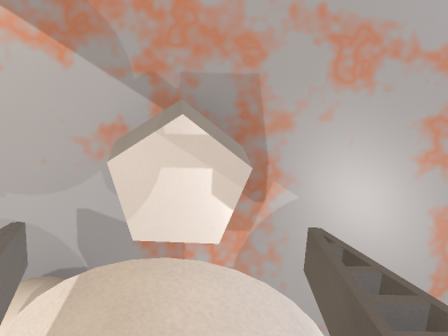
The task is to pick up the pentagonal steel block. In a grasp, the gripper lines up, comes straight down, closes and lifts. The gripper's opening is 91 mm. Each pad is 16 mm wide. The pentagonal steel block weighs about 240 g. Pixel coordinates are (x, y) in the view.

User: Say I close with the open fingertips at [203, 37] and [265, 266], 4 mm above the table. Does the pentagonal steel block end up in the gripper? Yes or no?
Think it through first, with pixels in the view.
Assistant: Way in: clear.
The fingers overlap it by 17 mm from their tips.
They meet a corner or a slope.
That's too steep for friction to hold.
Answer: No
